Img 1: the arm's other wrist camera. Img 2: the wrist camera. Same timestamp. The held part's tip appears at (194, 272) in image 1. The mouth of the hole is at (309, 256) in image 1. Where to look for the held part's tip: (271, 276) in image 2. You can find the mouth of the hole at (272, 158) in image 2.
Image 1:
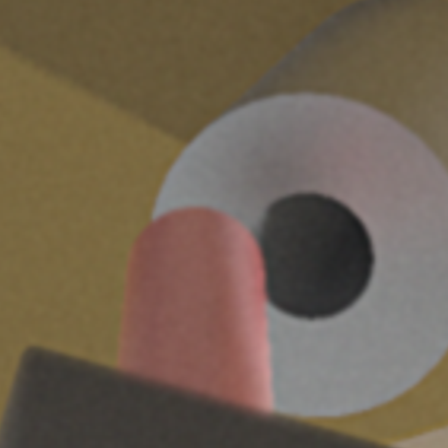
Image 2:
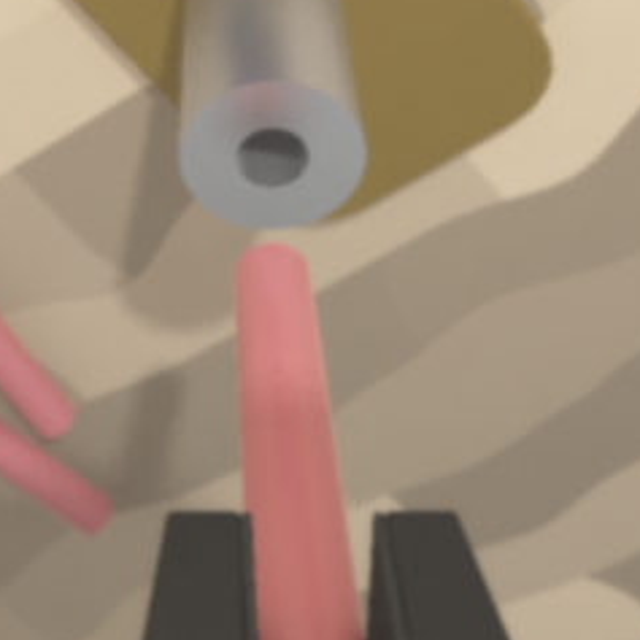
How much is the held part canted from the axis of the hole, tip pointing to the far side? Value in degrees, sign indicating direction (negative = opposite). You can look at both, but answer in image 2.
11.7
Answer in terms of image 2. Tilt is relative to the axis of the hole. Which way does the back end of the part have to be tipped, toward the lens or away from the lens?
Away from the lens
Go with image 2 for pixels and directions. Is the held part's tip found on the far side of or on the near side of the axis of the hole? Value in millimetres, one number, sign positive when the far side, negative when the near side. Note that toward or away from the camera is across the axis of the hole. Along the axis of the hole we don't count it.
4.5
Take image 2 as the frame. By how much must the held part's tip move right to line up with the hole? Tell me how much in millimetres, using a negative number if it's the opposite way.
0.8
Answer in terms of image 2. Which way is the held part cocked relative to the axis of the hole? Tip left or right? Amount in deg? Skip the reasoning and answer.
1.3° left
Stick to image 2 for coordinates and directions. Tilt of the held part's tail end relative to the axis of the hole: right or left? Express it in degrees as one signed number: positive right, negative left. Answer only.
1.3
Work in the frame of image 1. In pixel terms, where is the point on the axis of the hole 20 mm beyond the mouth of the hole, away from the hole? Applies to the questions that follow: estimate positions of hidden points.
(247, 345)
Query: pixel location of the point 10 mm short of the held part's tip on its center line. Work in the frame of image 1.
(193, 332)
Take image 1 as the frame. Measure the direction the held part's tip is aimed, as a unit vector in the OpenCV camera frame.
[0.00, -0.17, 0.99]
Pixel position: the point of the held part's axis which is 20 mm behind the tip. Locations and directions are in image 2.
(284, 408)
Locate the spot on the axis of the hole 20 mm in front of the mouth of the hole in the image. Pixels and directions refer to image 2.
(281, 297)
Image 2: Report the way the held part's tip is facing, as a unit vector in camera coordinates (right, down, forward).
[0.00, -0.32, 0.95]
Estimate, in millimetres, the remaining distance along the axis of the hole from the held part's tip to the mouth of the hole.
12.4 mm
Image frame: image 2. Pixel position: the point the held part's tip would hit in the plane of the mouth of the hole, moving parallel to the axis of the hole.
(266, 193)
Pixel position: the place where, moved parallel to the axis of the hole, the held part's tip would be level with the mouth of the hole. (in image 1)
(237, 223)
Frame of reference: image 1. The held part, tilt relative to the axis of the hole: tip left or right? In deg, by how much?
11.1° left
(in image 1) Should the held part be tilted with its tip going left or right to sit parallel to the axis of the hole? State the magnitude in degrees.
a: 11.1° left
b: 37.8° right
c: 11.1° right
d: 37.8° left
c
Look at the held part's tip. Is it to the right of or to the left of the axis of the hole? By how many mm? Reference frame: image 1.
4.2 mm left
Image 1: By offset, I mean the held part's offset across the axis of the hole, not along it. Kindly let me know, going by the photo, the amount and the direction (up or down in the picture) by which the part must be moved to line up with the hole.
Down, 1.8 mm
